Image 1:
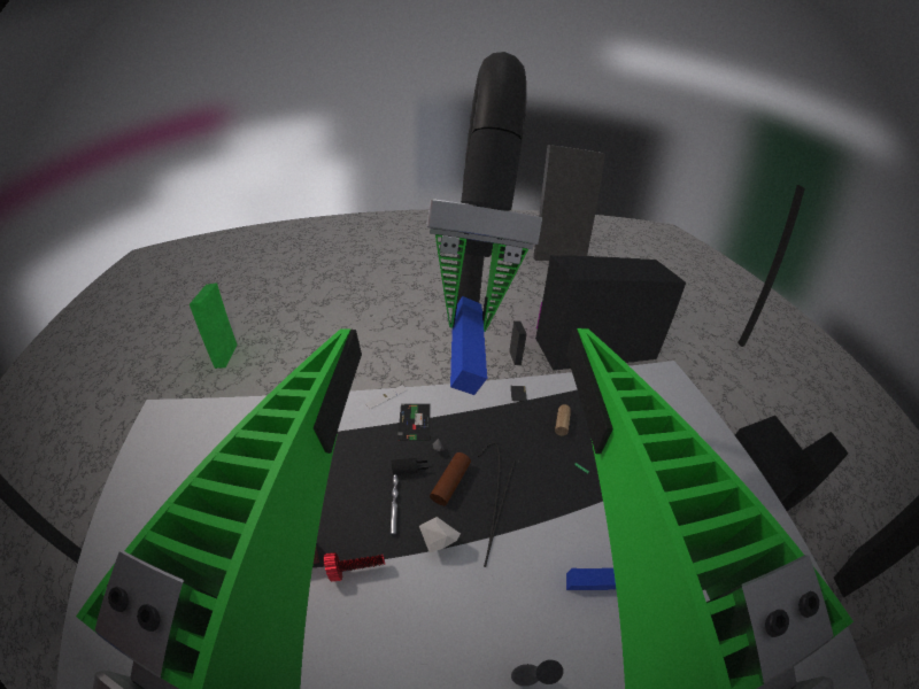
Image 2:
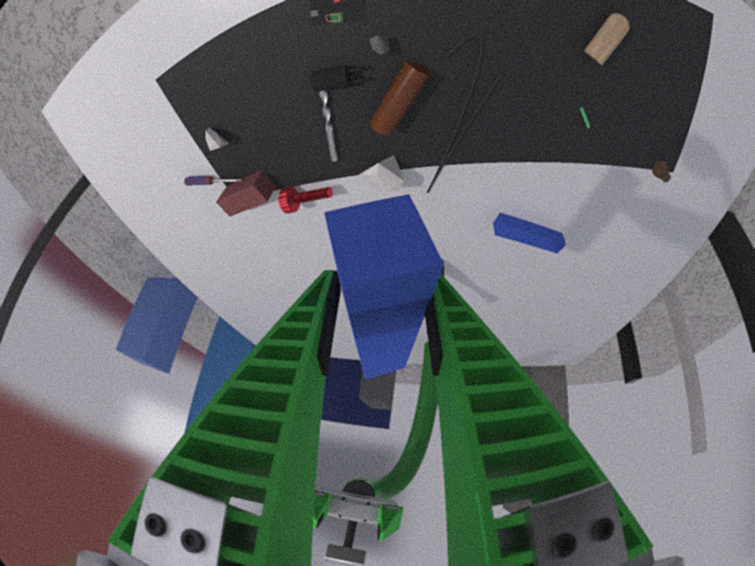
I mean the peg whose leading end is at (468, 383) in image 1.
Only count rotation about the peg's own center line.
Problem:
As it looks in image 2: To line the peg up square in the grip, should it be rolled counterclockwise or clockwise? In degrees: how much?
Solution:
17° clockwise
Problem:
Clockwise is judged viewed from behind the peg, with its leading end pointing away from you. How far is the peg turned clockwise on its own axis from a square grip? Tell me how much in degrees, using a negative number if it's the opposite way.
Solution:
-17
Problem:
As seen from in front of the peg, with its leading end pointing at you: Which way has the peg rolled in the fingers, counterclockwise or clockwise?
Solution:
clockwise
